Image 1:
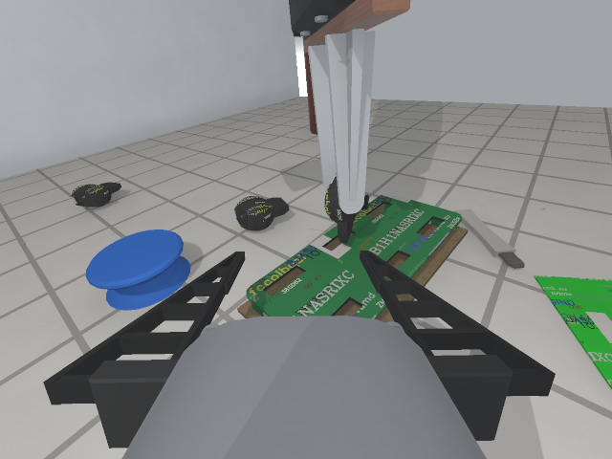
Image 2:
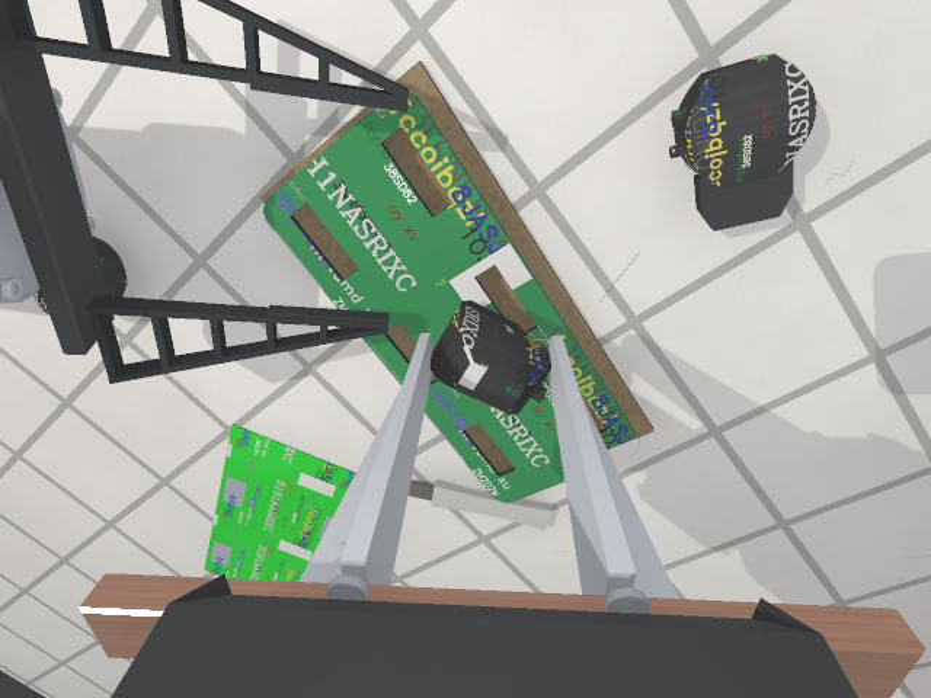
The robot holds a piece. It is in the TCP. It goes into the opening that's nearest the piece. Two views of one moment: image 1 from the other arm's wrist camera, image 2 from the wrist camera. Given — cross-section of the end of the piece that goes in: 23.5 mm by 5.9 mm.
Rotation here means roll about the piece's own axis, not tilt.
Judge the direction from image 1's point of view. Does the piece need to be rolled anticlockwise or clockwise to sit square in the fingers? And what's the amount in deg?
Anticlockwise, 28°
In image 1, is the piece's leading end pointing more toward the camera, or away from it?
Away
